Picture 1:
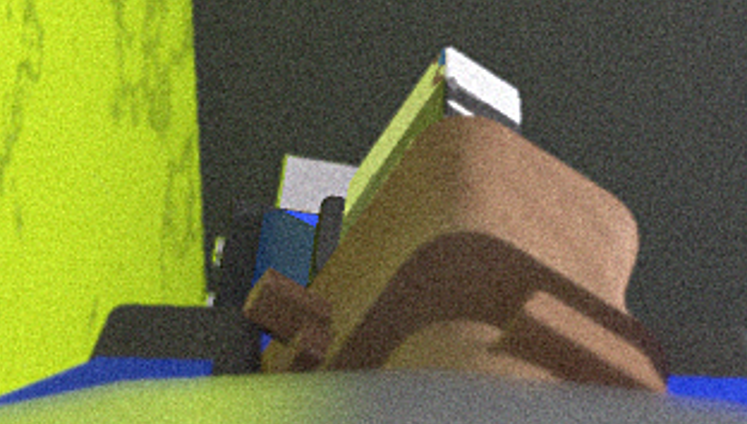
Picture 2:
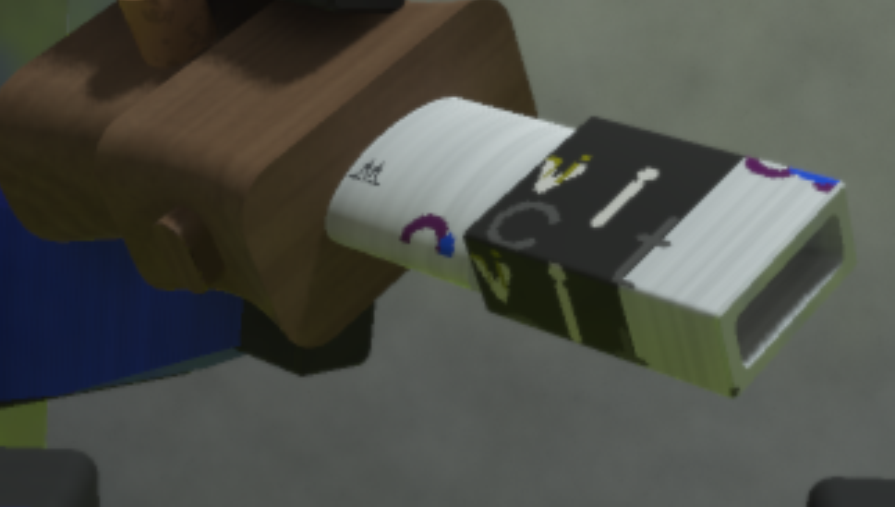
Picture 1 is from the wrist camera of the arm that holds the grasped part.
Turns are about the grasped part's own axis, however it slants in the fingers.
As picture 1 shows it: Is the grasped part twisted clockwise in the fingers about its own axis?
Yes

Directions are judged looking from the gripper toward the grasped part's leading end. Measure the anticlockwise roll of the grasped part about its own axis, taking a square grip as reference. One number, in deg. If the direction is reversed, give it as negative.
-31

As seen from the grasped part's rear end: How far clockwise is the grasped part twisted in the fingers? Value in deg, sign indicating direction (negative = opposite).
31

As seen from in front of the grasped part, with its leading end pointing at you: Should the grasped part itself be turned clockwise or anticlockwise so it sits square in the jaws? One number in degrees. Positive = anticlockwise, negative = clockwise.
-31
